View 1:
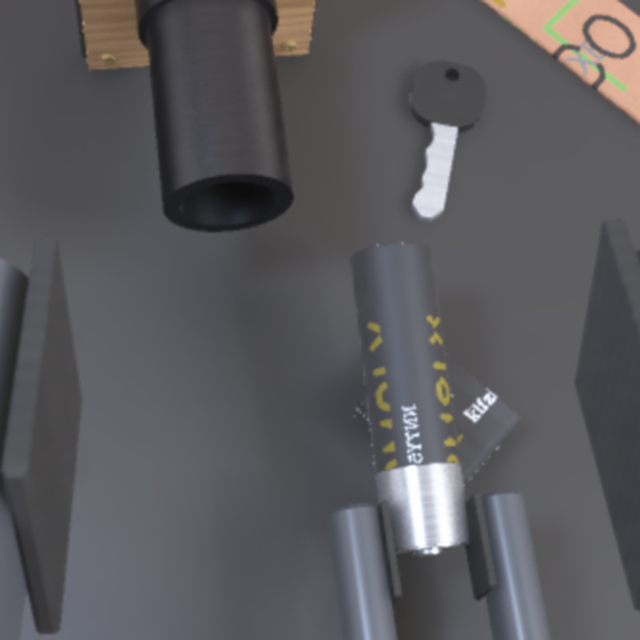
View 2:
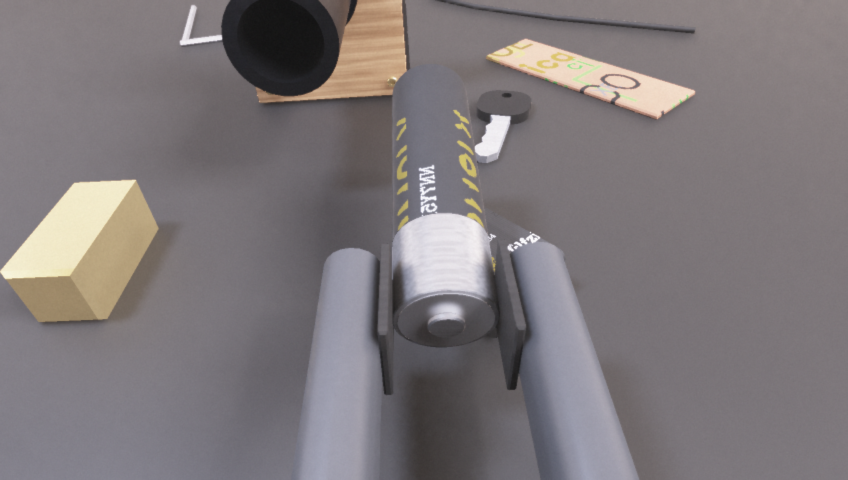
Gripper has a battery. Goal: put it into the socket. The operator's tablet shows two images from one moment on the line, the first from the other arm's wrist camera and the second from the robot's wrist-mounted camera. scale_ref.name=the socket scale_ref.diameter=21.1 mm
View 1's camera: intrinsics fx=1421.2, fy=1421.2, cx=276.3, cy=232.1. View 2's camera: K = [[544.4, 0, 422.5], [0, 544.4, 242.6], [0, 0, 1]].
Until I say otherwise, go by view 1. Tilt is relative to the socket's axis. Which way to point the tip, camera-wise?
Away from the camera.
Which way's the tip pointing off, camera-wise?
Toward the camera.
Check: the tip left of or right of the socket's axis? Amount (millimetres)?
right, 33.7 mm
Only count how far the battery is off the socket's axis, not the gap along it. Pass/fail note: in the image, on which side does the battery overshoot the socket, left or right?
Right
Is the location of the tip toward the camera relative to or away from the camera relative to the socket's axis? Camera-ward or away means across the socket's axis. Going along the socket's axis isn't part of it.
away
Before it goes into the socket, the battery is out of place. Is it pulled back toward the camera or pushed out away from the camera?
Pushed out
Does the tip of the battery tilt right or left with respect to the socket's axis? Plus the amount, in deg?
right, 1°
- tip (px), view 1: [390, 252]
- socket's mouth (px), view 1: [228, 204]
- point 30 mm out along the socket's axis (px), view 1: [243, 333]
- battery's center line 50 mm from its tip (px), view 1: [418, 477]
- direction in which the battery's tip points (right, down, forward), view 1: [-0.10, -0.96, 0.26]
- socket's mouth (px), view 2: [281, 42]
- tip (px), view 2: [429, 96]
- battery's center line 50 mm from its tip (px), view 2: [441, 253]
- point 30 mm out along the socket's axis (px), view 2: [256, 96]
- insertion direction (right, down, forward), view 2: [-0.03, -0.65, 0.76]
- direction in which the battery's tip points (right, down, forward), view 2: [-0.04, -0.76, 0.65]
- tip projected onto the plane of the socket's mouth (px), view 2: [427, 80]
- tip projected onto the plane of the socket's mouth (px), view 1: [383, 214]
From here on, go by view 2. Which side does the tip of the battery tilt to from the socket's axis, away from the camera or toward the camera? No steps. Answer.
toward
